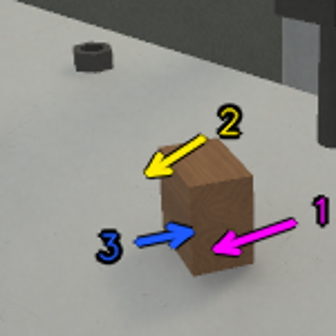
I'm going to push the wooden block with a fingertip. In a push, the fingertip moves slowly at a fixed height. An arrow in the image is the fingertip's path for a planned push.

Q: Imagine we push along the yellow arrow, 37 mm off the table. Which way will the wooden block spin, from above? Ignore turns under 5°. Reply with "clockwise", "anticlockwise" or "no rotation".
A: anticlockwise

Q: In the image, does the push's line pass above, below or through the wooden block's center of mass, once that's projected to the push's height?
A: Above it

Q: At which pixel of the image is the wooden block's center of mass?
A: (205, 205)

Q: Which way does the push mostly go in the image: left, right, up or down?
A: left

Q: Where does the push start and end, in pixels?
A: From (202, 138) to (149, 173)
